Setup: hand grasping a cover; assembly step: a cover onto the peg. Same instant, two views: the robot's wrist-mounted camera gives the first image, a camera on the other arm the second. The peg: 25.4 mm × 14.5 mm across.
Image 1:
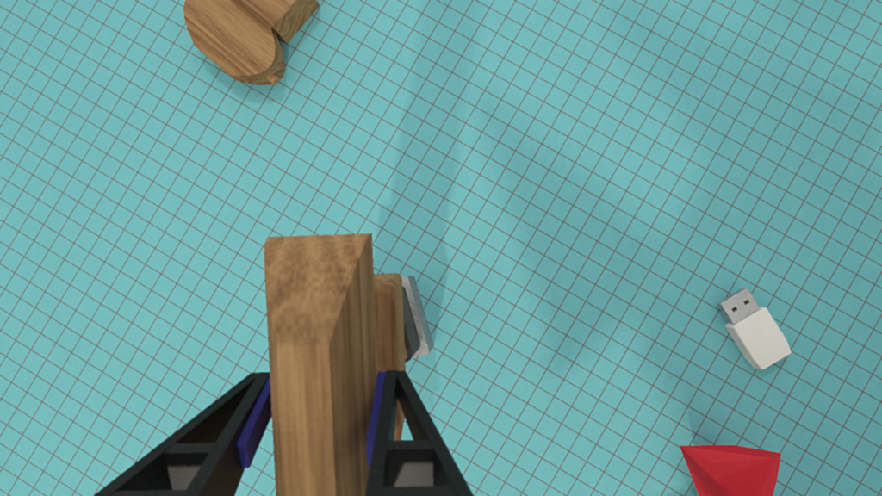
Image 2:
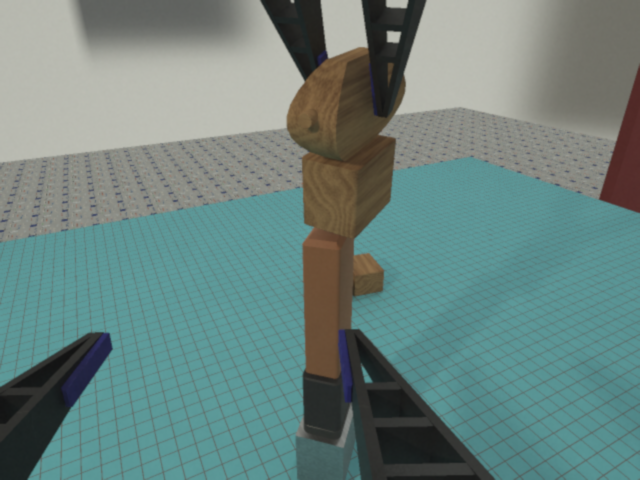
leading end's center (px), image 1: [359, 342]
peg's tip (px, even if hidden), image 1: [338, 349]
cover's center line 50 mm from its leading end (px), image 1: [313, 415]
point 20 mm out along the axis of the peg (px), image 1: [316, 360]
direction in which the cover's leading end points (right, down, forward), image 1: [-0.02, -0.05, 1.00]
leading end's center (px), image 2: [348, 211]
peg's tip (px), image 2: [329, 227]
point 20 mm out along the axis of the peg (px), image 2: [330, 177]
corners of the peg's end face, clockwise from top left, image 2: [323, 215], [350, 218], [336, 242], [306, 238]
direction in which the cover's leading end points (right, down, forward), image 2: [0.02, 0.83, 0.55]
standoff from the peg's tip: 7.2 mm
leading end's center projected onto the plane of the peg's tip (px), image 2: [348, 229]
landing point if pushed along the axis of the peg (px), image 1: [365, 339]
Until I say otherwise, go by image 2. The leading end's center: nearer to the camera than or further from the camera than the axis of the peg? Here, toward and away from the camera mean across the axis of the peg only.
nearer
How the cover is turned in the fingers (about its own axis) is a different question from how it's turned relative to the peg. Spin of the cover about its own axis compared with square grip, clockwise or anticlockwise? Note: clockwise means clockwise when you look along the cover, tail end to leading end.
anticlockwise
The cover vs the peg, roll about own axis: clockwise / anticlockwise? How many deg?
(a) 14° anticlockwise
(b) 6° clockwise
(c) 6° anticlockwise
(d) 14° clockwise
d
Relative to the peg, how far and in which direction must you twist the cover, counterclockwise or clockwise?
Twist it 14° counterclockwise.
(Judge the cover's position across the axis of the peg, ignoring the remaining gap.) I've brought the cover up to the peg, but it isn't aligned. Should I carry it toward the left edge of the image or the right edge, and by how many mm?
The left edge, 7.0 mm
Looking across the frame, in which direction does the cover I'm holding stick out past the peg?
To the right.
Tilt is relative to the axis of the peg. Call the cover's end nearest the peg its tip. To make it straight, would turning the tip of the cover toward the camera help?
Yes
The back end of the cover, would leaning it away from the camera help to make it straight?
Yes
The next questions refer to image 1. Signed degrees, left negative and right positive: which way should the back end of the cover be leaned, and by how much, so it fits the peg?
-4°
